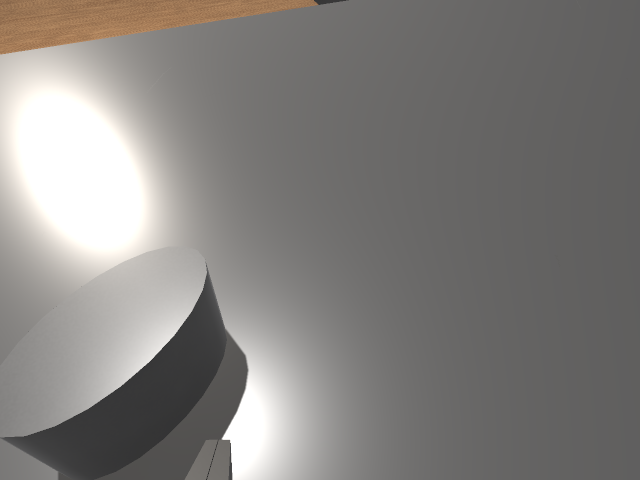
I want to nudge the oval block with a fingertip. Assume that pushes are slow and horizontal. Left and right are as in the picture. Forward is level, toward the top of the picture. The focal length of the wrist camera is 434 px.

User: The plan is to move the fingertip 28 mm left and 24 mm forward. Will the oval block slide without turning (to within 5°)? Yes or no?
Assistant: Yes

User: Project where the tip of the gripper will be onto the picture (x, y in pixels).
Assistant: (138, 366)

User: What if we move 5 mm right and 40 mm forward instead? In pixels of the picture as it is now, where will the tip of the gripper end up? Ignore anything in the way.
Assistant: (254, 320)

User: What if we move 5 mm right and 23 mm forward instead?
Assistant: (249, 372)

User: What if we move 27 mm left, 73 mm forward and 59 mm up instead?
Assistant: (125, 100)

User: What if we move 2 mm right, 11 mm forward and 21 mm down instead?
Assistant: (241, 436)

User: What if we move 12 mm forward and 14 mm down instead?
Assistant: (233, 425)
